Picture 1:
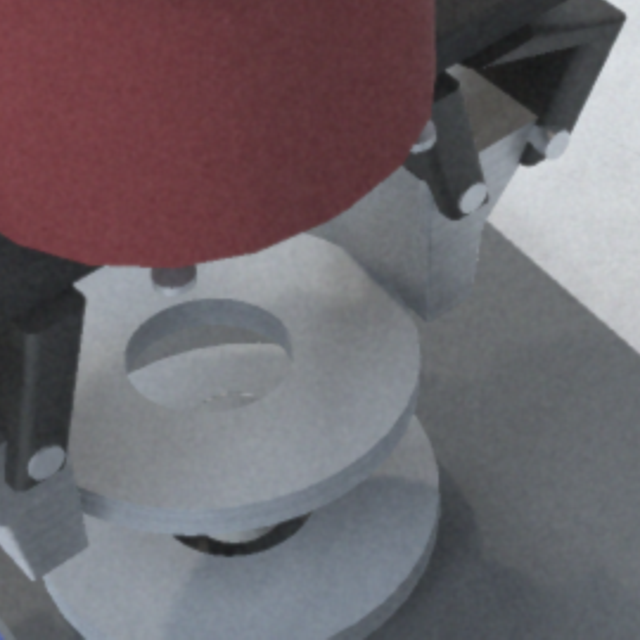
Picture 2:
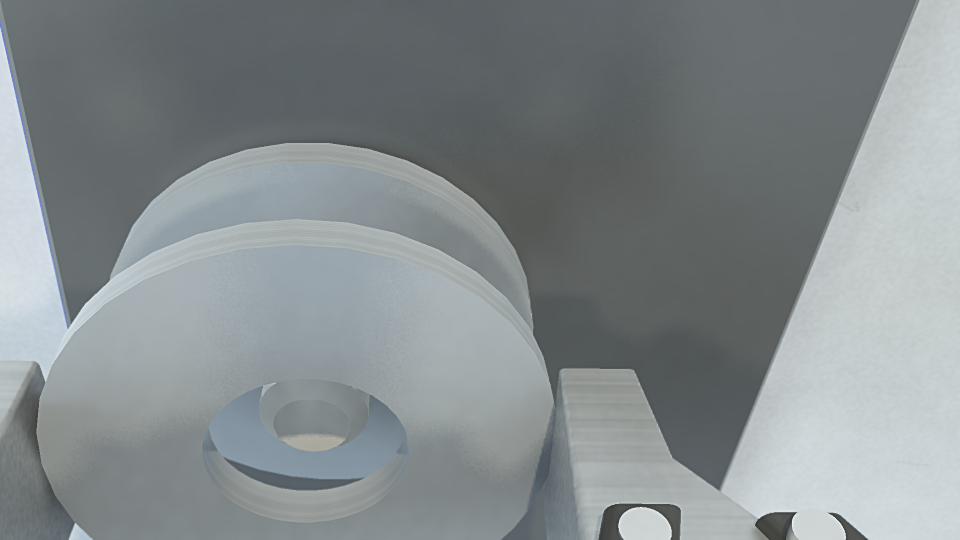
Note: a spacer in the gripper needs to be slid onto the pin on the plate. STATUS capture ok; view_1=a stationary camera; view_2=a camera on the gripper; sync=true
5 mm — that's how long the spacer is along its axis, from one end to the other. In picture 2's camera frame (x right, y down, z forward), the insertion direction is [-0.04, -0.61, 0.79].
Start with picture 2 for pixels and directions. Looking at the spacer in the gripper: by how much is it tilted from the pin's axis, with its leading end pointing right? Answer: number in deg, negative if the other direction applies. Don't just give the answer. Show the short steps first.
Leading end at x=309, y=424
10 mm back along its center line: x=305, y=492
If it were straight, that would be at x=298, y=495
The difference has a component of 5.9 px right
At about 9.69 px/mm, that's 5.9 / 9.69 = 0.6 mm
Its back end leans asin(0.6 / 10) = 3° that way, so its leading end points left
Answer: -3
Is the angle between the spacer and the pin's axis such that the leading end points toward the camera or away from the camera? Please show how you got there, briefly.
If it were straight, the spacer would be seen about 48° from end-on
It's seen about 45° from end-on
Its back end leans 48 - 45 = 3° toward the camera, so its leading end points away from the camera
Answer: Away
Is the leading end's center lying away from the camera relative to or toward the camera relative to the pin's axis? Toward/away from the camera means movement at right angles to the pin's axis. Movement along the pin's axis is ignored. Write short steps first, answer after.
Picture 2: leading end at x=309, y=424, pin at x=312, y=425
Picture 1: leading end at x=211, y=380, pin at x=230, y=419
Let g be the gap along the axis, d the offset away from picture 2's camera, and s the offset to the right in picture 2
s ≈ -0.3 mm
In picture 2 it looks -0.2 mm out along the axis: 0.74 g + 0.67 d = -0.2
In picture 1 it looks 5.3 mm out along the axis: 0.67 g - 0.69 d + 0.29 s = 5.3
Solving: g = 3.6 mm, d = -4.3 mm
Answer: Toward
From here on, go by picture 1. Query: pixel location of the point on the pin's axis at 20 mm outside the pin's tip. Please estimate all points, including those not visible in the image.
x=219, y=312
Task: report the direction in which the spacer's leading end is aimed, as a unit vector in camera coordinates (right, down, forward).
[-0.04, 0.82, 0.57]
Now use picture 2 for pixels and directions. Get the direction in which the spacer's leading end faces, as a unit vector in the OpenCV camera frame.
[-0.11, -0.58, 0.81]
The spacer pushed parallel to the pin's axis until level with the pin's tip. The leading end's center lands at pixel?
x=312, y=400
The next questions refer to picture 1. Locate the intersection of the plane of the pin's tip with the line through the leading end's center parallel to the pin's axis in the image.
x=213, y=399
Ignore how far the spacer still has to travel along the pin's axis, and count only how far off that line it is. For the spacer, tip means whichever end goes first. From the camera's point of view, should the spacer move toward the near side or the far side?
Toward the near side.
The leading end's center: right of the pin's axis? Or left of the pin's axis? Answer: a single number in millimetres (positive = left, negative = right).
2.0
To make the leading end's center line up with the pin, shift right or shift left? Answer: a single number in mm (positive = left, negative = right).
-2.0
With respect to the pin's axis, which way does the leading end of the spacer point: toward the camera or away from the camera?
Toward
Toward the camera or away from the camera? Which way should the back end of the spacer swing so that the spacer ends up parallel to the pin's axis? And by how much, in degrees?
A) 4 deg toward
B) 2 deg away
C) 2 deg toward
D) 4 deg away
A
